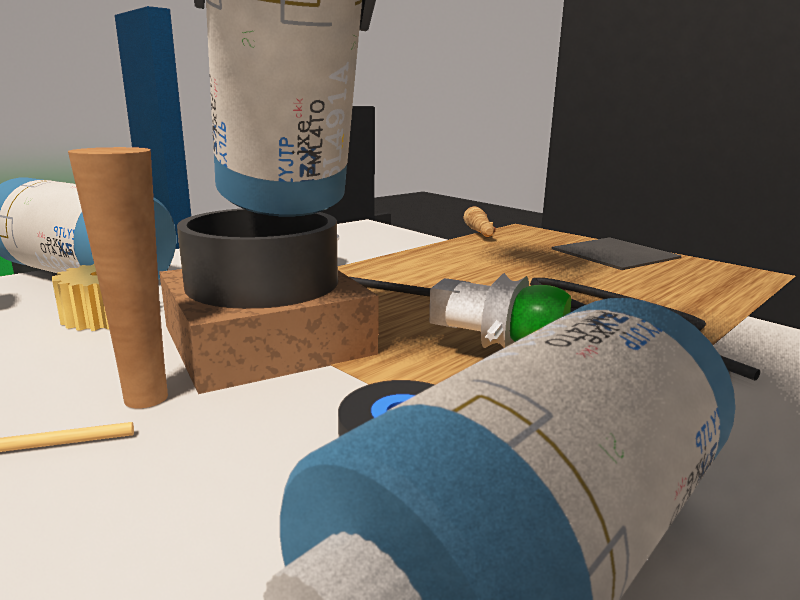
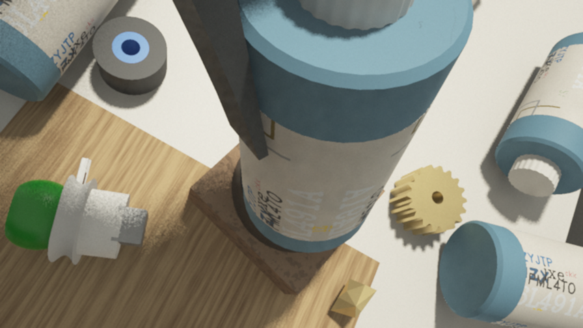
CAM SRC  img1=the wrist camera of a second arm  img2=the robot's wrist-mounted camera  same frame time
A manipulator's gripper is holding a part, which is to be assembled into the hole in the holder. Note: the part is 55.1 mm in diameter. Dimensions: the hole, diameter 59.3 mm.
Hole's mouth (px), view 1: [259, 221]
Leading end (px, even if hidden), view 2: [306, 192]

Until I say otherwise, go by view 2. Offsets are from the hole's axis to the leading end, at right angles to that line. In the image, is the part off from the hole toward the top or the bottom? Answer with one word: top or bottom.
bottom
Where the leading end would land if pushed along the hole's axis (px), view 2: [298, 198]
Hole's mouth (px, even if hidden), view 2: [309, 177]
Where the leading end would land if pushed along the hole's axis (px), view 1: [282, 218]
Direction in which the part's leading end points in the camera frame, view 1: [-0.14, 0.80, 0.58]
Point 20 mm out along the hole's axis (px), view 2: [324, 166]
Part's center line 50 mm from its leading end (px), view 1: [283, 70]
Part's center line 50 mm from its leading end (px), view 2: [320, 129]

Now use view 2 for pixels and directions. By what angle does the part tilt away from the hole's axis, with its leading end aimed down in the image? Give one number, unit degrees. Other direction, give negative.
13.1
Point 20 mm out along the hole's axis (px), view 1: [256, 174]

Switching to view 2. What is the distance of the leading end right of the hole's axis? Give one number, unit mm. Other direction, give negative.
-5.7

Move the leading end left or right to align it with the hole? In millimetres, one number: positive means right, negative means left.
5.7

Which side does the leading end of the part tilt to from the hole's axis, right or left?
Right

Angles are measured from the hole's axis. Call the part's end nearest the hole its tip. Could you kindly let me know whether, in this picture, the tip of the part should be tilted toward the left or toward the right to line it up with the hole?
The tip should be tilted toward the left.
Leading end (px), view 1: [281, 188]

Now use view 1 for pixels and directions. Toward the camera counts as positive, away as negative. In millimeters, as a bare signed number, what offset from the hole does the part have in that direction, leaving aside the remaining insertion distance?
-6.1

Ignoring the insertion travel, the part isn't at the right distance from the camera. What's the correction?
Bring it closer to the camera.
